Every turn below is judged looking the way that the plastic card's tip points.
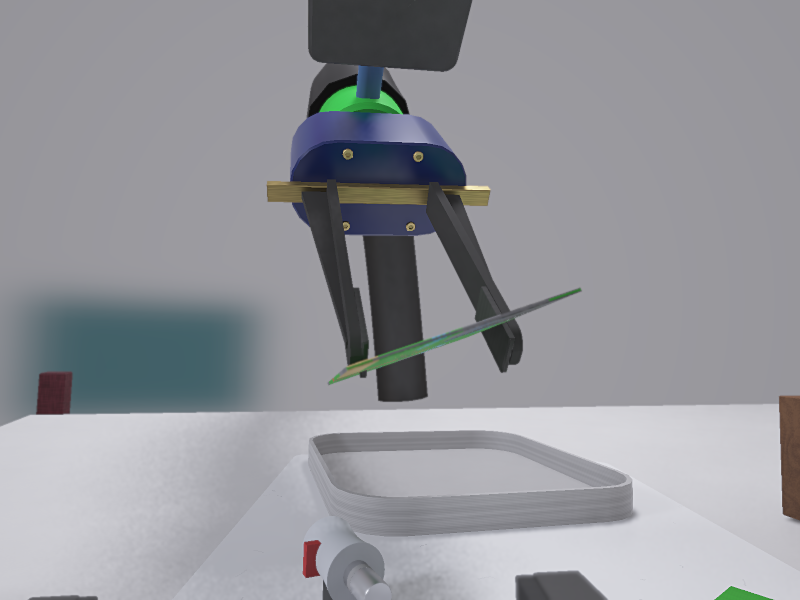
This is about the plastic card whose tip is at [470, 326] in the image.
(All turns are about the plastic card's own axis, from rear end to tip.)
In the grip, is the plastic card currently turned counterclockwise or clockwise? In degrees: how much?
Clockwise, 17°

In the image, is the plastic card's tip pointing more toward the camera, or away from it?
Toward
